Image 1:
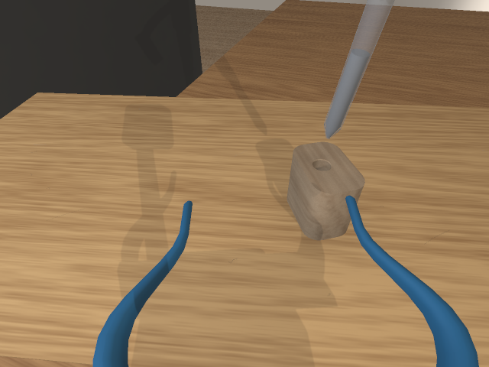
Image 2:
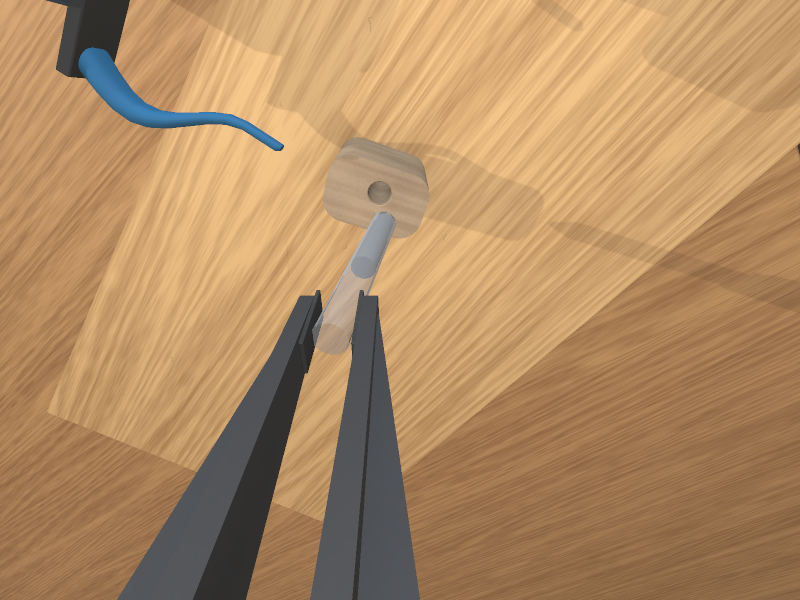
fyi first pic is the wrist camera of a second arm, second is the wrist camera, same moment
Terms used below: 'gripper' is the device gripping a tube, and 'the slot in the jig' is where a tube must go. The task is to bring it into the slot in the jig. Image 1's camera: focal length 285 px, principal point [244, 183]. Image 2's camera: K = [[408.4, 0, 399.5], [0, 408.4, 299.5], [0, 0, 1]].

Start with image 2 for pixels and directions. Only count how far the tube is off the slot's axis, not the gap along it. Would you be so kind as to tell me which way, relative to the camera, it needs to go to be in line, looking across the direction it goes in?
Toward the camera
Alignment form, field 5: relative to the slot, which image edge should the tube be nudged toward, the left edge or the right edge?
Left edge
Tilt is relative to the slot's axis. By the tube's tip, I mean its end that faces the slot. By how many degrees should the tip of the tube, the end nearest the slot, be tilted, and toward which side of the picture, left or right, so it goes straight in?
8° to the left
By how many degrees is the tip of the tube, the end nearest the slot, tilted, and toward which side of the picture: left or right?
8° to the right
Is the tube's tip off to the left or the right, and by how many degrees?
The right, 8°
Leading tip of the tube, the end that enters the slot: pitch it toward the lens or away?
Away
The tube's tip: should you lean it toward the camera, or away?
away
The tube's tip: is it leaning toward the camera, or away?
toward
